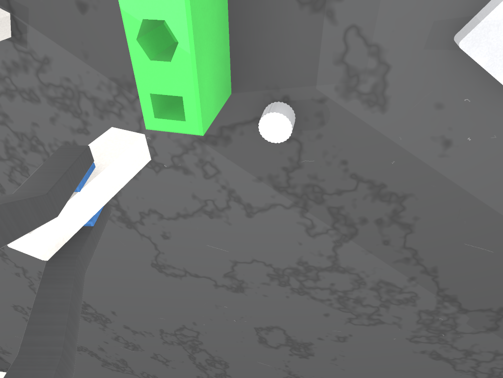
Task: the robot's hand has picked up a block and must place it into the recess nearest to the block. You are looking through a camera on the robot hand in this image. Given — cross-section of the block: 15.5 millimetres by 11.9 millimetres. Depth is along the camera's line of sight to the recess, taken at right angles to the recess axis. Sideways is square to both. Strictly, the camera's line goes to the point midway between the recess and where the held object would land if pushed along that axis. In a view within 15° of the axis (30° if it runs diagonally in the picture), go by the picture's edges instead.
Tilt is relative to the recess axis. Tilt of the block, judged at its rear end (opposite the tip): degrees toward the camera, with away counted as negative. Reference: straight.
-9°

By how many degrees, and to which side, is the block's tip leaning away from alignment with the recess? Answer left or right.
4 degrees, right

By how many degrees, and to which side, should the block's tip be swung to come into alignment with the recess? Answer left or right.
4 degrees, left

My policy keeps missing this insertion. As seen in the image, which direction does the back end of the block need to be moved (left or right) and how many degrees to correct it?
Right, 4 degrees
